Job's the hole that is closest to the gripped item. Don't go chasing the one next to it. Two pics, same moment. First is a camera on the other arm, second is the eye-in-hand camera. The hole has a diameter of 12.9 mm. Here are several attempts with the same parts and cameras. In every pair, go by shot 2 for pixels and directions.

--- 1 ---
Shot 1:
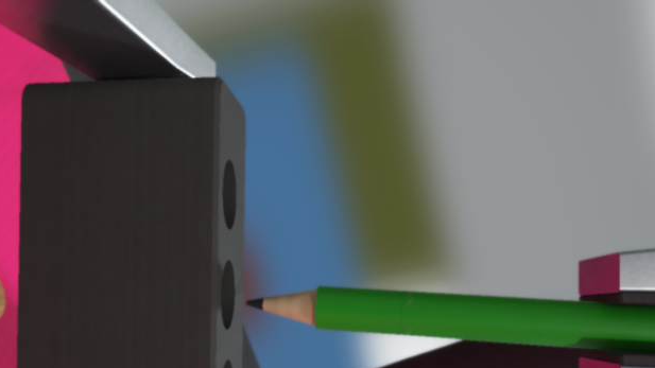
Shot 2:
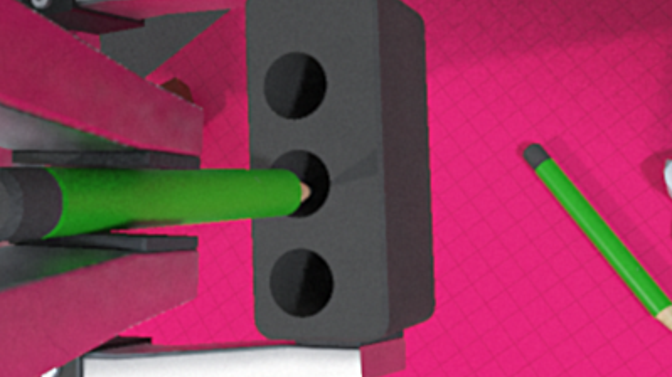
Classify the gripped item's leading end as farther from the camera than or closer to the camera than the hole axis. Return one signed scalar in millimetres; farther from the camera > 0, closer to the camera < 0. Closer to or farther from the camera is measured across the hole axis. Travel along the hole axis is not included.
-3.5
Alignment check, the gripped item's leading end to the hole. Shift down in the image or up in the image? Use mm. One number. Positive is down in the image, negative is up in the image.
-1.2
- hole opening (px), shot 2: (298, 183)
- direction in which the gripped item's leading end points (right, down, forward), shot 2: [0.42, 0.00, 0.91]

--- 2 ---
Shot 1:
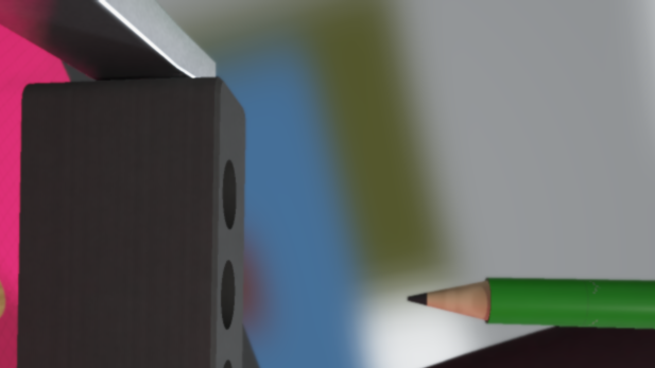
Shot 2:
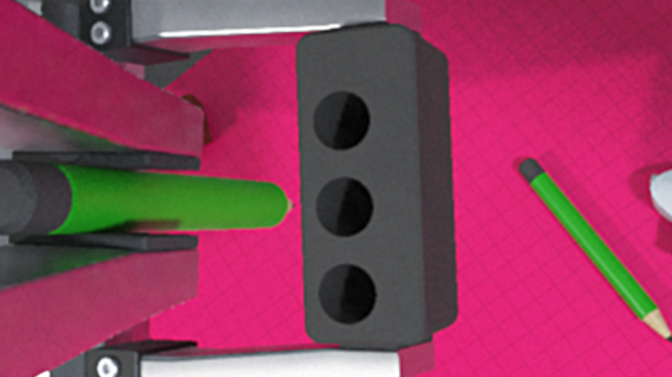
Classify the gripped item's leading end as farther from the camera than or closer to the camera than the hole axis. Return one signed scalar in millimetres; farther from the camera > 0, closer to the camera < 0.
0.0
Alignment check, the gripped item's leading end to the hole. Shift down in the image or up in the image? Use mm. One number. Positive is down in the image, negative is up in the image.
0.0
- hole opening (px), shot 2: (344, 207)
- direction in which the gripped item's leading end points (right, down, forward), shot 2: [0.37, 0.04, 0.93]
